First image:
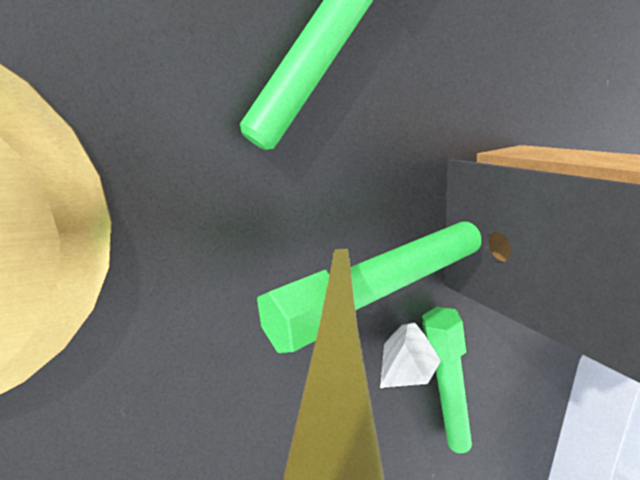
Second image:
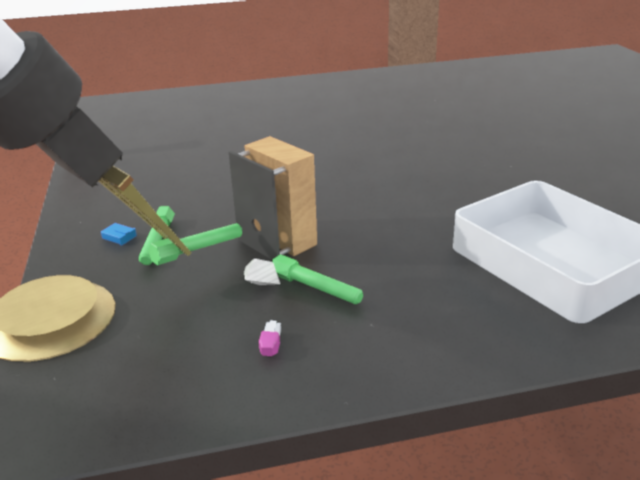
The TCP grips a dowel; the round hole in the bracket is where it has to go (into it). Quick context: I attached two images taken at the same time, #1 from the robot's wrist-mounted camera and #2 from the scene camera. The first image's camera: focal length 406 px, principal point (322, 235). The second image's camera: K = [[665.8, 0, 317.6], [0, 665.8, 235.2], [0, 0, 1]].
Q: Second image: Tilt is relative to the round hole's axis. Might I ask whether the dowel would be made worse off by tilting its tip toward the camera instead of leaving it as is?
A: No
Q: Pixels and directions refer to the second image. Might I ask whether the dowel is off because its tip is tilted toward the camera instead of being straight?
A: No
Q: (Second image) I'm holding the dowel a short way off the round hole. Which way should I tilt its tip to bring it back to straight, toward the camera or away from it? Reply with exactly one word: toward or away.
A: toward
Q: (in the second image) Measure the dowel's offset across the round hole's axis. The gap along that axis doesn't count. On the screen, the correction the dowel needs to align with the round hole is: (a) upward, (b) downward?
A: (b) downward
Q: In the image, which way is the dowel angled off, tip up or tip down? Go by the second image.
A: Tip down
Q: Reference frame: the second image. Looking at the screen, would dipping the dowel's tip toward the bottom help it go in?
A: No
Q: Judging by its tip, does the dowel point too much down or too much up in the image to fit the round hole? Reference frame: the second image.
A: down
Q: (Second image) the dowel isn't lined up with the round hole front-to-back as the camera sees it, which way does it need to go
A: forward, toward the camera
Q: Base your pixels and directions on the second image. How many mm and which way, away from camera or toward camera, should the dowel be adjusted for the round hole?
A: 8 mm toward the camera.
